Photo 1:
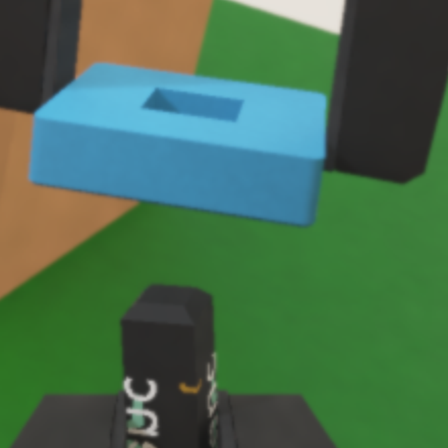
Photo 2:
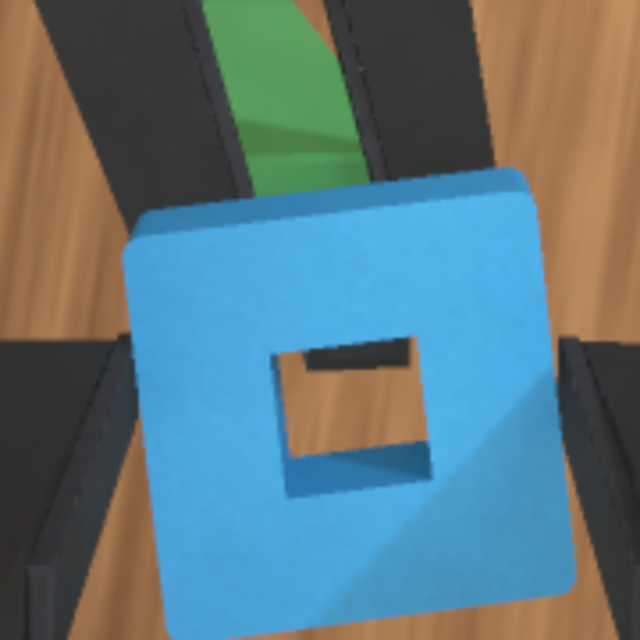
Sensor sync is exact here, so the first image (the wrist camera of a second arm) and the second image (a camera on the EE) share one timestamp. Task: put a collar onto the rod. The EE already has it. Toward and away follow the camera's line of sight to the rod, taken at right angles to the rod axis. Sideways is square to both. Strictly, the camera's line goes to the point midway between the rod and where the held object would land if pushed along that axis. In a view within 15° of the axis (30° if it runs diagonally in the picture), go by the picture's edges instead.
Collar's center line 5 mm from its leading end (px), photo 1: (193, 109)
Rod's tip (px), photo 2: (363, 324)
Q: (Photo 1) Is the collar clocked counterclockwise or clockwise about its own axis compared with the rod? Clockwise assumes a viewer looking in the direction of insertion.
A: Counterclockwise
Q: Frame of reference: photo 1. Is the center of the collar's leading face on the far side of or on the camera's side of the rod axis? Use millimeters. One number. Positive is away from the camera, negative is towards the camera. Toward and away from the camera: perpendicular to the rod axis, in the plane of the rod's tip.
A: -1.9
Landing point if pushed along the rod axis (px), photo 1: (192, 301)
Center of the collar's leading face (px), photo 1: (187, 165)
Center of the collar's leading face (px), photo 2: (351, 380)
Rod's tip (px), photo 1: (167, 294)
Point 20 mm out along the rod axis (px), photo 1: (157, 76)
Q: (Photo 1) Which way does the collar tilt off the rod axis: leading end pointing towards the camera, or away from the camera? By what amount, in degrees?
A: Away, 3°
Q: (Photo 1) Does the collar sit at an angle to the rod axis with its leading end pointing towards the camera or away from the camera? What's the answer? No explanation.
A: Away
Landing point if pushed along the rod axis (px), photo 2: (322, 309)
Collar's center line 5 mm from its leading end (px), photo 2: (351, 414)
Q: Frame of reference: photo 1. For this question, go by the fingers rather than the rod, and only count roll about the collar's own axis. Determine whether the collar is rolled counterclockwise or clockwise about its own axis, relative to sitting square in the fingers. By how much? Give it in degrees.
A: Counterclockwise, 8°
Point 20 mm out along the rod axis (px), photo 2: (422, 450)
